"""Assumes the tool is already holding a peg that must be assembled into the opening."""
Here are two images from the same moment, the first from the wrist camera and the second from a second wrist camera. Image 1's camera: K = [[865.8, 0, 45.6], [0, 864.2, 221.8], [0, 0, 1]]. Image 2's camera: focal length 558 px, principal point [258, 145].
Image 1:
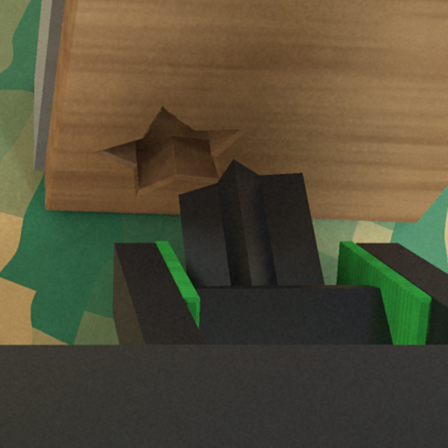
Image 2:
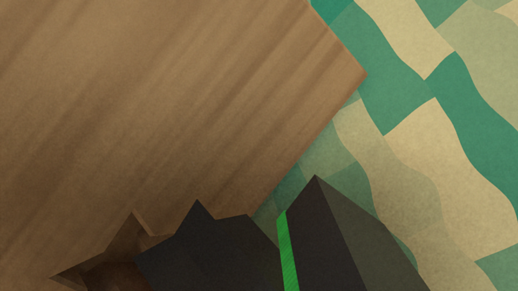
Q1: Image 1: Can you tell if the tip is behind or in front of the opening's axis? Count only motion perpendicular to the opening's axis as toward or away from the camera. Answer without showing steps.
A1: behind

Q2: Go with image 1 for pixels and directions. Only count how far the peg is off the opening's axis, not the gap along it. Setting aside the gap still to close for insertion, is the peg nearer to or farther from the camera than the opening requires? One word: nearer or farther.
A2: farther

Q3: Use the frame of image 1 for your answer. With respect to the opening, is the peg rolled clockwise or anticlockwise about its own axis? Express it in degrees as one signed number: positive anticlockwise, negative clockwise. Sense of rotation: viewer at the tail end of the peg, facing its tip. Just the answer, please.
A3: 4

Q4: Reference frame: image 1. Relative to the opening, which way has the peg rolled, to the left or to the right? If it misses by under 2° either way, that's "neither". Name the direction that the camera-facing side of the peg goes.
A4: left

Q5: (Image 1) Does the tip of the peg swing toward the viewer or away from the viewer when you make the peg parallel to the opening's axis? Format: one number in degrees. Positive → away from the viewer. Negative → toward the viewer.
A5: 0
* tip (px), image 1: [241, 194]
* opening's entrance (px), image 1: [172, 155]
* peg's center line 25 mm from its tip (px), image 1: [263, 337]
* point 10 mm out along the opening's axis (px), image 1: [177, 206]
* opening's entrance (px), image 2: [127, 270]
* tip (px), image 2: [191, 249]
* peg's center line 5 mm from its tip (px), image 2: [208, 271]
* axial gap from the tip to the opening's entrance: 7.2 mm
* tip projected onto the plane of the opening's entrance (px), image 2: [167, 219]
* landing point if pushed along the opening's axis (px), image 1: [236, 157]
